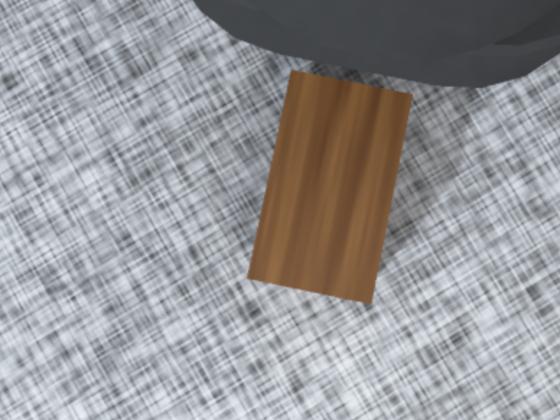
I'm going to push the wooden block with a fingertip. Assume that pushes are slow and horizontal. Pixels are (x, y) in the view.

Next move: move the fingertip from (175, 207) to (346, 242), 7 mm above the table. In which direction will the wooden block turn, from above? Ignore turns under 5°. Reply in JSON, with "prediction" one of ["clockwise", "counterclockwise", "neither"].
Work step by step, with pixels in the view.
In the view, it goes mostly right.
The center of mass is at (330, 188).
The push's line passes below the center of mass.
Pushing right, below the center of mass, turns it counterclockwise.
Answer: {"prediction": "counterclockwise"}
